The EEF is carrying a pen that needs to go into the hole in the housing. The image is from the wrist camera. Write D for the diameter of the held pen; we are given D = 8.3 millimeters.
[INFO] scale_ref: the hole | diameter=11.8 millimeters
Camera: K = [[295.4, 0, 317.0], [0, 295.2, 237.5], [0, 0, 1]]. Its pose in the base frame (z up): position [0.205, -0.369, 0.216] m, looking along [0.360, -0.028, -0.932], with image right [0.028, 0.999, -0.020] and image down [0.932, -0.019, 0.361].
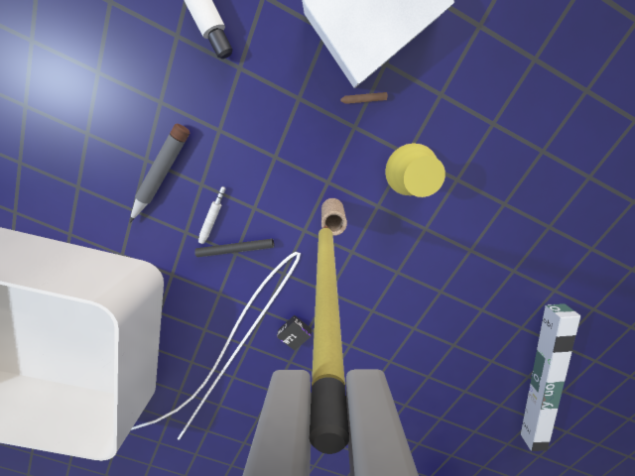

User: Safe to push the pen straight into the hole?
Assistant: Not yet. Move the pen 6 mm to the right. Then slide it straight in.

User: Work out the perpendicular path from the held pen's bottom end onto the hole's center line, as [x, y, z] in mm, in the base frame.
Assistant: [-0.2, 5.5, 0.0]

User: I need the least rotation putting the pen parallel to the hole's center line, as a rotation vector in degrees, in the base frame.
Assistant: [0, 0, 0]
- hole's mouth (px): (334,223)
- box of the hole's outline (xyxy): [324, 215, 343, 232]
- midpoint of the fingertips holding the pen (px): (328,397)
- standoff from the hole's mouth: 2 mm
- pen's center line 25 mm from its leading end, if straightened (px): (325,239)
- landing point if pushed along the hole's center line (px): (325,224)
